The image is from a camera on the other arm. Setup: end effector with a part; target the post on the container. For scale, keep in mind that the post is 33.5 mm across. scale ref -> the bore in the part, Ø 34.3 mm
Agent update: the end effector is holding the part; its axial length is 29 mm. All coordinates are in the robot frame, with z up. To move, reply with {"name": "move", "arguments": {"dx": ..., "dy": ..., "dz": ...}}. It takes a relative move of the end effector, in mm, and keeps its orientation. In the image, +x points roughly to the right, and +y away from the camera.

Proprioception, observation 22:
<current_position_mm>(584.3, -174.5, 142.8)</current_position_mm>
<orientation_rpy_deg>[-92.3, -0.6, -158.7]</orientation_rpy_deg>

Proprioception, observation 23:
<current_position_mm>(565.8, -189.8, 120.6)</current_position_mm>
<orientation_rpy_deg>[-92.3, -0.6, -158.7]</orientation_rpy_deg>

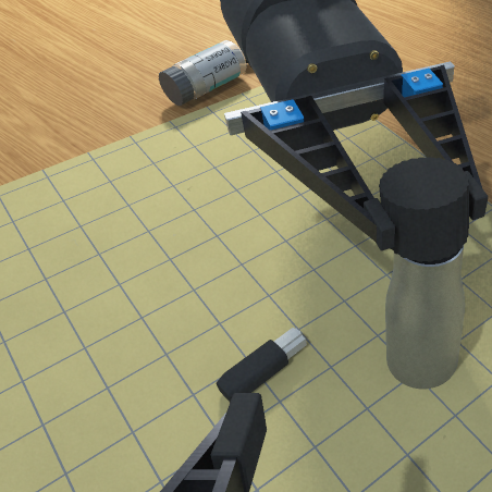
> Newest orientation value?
[-92.3, -0.6, -158.7]
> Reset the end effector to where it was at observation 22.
{"name": "move", "arguments": {"dx": 18.5, "dy": 15.3, "dz": 22.2}}
